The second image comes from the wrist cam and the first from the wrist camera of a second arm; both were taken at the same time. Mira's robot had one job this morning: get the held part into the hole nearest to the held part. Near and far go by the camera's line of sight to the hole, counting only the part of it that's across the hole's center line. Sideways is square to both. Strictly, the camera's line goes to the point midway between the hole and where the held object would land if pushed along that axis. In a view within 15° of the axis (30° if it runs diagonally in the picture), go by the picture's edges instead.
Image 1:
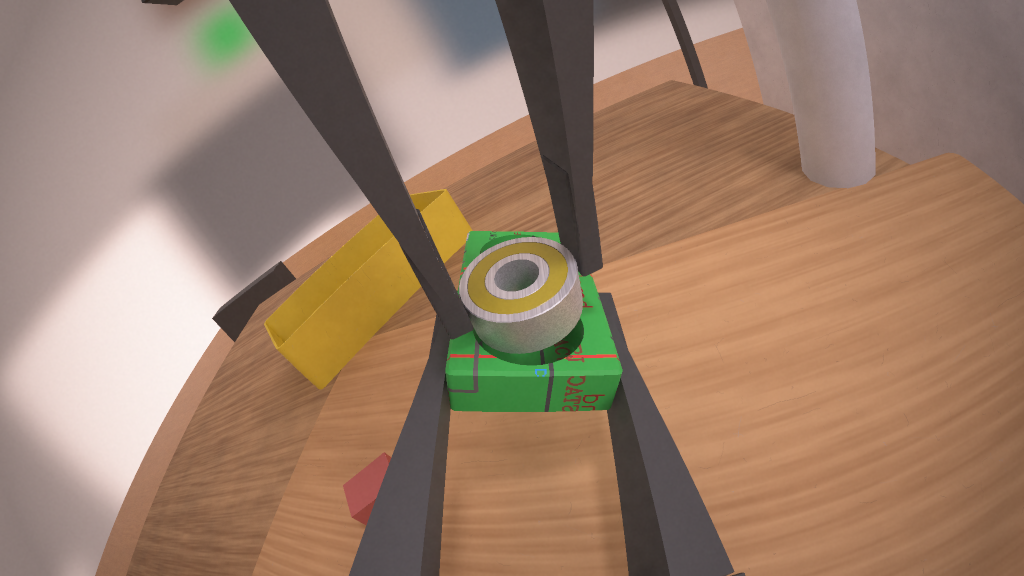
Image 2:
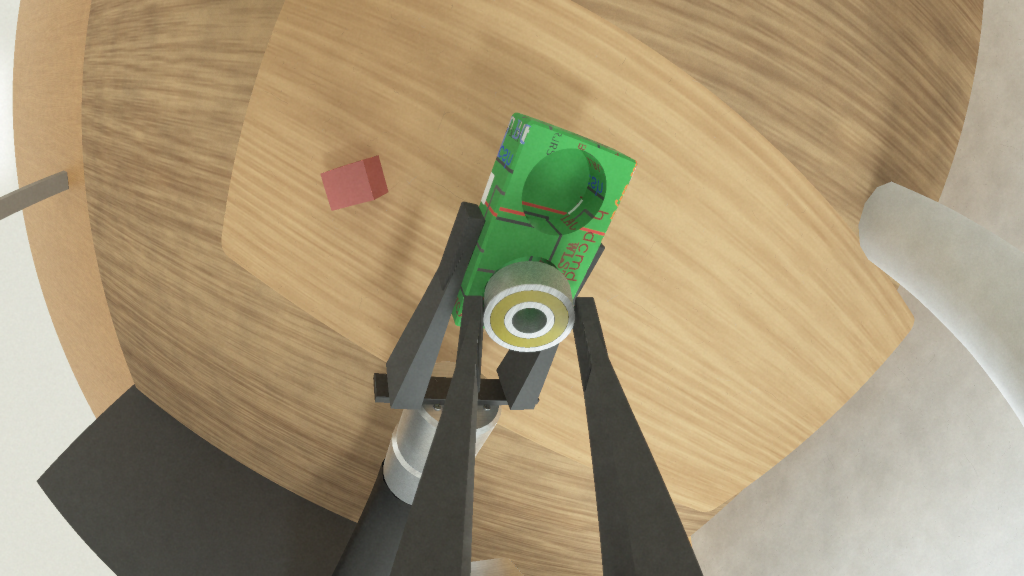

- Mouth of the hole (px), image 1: (528,325)
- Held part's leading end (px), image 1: (526,307)
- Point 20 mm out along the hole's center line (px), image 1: (531,279)
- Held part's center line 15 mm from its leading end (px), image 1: (517,277)
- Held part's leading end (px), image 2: (527,296)
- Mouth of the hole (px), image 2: (523,293)
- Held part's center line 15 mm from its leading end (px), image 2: (529,319)
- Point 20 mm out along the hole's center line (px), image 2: (538,318)
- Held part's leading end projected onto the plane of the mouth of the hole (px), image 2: (523,289)
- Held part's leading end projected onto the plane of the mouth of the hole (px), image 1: (525,321)
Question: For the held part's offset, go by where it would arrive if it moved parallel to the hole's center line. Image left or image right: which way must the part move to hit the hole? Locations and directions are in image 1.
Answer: Image right
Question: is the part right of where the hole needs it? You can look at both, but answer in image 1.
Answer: no
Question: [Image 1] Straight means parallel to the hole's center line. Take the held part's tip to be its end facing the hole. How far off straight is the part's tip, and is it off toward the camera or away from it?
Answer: 11°, away from the camera
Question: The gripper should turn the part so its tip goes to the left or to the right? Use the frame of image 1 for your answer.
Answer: So the tip goes to the left.
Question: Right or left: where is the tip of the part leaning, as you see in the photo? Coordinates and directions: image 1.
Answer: right
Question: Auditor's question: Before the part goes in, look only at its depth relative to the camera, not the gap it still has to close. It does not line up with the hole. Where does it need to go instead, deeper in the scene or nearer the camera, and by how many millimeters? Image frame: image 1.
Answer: Nearer the camera, 2.2 mm
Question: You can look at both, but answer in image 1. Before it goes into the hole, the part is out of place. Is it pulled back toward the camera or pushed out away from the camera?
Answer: Pushed out
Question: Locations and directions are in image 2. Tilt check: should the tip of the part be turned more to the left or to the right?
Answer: left
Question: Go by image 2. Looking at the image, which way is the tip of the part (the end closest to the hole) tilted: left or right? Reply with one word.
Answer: right
